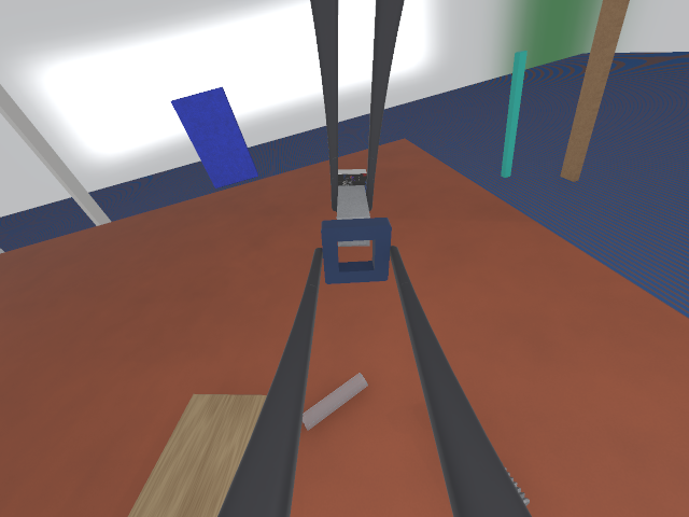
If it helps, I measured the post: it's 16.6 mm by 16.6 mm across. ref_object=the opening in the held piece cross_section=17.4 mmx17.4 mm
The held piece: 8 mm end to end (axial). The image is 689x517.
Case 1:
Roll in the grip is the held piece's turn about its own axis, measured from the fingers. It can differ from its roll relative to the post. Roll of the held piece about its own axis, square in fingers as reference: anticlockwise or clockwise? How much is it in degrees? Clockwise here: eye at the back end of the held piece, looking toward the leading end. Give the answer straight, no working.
0°

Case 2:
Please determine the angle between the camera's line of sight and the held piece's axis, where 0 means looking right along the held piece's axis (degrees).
32°

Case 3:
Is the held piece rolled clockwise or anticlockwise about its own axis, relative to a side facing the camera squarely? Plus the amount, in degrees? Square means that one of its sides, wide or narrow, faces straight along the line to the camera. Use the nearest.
clockwise, 7°

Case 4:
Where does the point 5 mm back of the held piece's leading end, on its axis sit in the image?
(356, 252)

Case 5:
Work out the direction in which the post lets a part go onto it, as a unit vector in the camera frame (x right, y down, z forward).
[0.00, -0.53, 0.85]

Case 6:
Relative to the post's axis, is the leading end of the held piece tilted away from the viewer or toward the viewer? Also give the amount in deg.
toward, 2°

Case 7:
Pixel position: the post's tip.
(353, 234)

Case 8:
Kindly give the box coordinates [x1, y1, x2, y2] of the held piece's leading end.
[320, 216, 388, 274]

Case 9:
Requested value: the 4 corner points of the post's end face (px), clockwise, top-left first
(340, 222), (366, 222), (366, 244), (341, 245)

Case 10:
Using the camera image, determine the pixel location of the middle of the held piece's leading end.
(355, 247)

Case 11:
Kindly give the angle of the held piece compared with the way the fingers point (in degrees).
4°

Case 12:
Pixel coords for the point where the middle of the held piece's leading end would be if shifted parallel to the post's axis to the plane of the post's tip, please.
(354, 242)

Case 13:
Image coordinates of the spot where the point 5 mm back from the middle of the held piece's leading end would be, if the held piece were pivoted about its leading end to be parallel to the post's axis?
(355, 252)

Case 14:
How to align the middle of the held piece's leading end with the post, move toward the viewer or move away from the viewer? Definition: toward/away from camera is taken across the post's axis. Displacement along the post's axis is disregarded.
toward

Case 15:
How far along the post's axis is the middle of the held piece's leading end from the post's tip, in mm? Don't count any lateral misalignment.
5 mm

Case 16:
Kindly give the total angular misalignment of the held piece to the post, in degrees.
4°
